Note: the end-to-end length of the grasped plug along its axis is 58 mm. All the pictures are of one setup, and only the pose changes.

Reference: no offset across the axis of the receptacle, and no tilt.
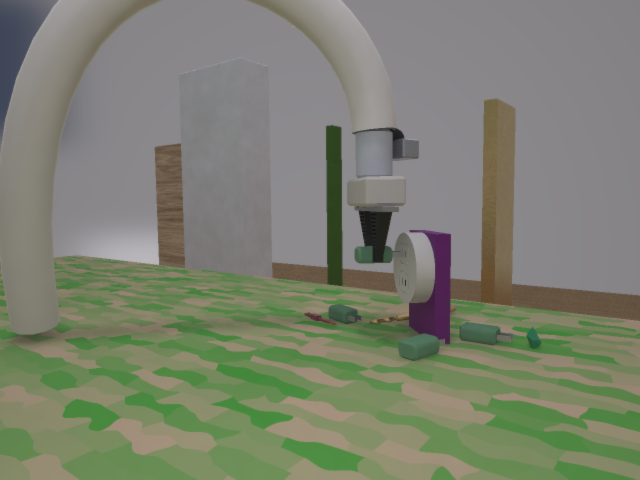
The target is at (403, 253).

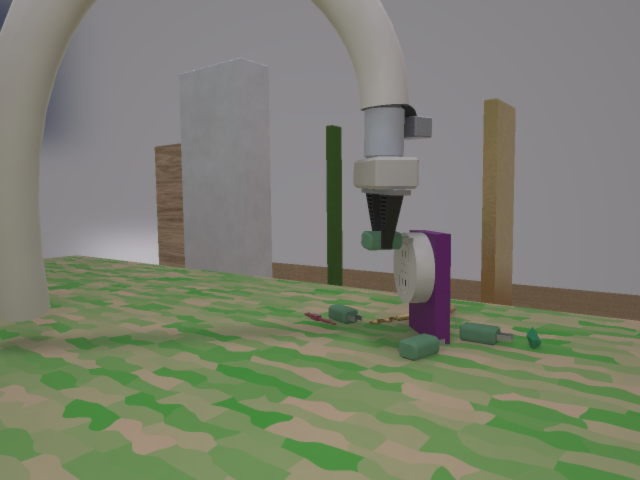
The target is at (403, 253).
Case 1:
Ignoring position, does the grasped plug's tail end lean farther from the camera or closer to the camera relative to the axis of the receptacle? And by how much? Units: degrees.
11° closer
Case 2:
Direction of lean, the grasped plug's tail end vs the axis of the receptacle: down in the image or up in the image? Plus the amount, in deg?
0°

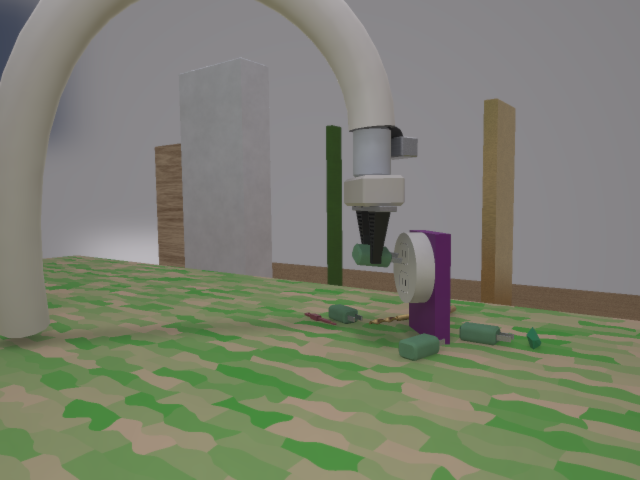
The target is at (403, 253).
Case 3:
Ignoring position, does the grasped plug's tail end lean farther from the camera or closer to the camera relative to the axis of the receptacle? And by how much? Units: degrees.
9° closer
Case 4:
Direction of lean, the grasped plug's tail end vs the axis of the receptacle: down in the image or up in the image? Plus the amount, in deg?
6° up

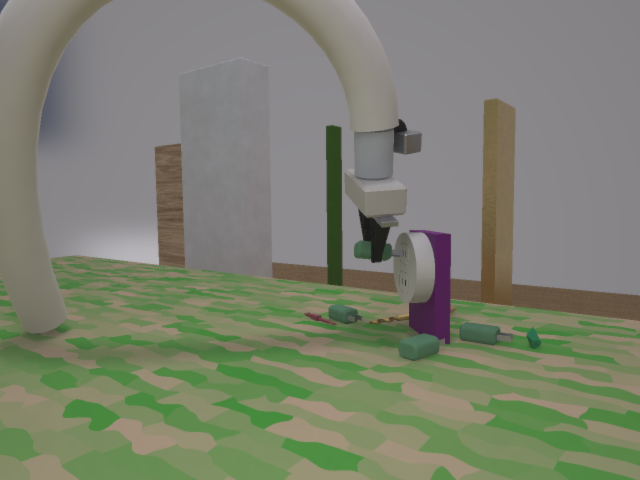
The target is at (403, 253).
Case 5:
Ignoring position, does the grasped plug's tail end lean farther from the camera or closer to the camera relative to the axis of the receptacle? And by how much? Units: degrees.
1° closer
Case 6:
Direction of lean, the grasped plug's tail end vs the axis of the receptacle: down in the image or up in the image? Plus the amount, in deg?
7° up

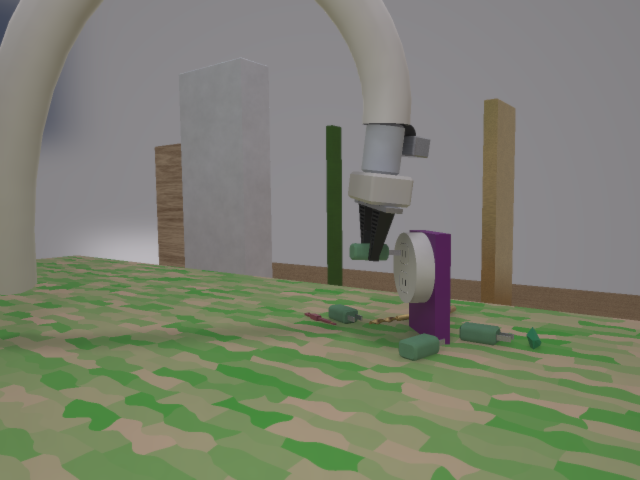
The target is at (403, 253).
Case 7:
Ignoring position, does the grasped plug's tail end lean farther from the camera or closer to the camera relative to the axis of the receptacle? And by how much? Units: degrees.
3° closer
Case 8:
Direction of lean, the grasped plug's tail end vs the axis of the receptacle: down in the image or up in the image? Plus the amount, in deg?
3° up

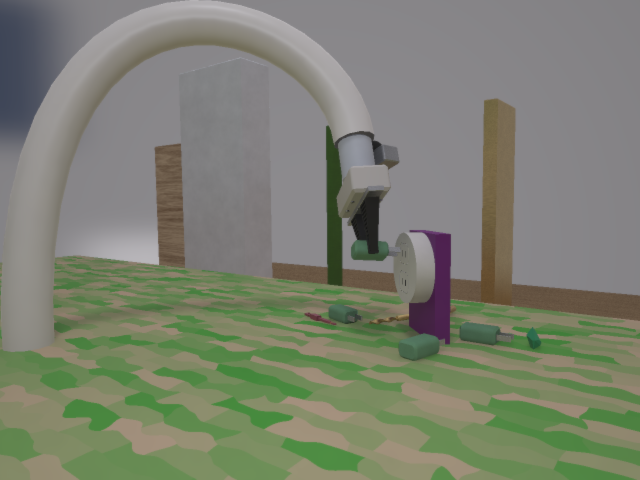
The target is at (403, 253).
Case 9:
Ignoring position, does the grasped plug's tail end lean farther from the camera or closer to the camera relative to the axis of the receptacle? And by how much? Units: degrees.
1° closer
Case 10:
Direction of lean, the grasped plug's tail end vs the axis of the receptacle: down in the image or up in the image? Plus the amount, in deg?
4° up

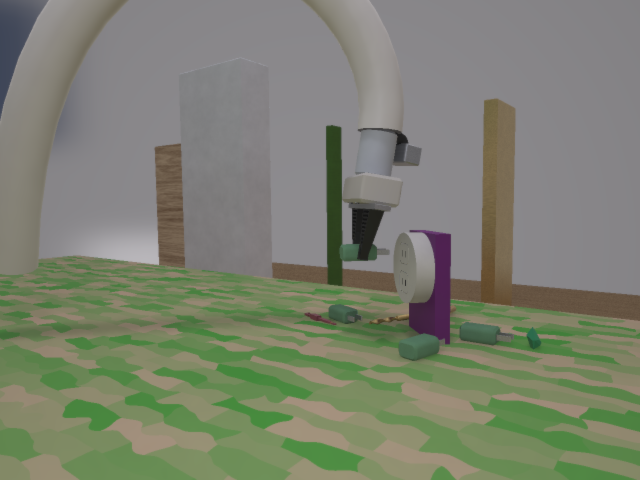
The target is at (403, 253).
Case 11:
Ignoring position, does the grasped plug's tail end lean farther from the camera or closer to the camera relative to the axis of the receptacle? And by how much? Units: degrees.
0°
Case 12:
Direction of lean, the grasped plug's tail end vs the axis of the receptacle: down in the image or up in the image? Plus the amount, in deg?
0°

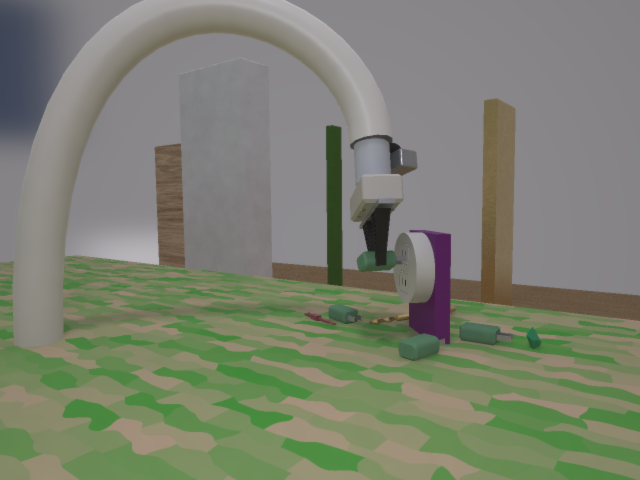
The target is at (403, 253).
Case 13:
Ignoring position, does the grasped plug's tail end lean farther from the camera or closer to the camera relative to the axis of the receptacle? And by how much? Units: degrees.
11° closer
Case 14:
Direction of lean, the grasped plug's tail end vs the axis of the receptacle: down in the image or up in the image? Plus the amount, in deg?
1° down
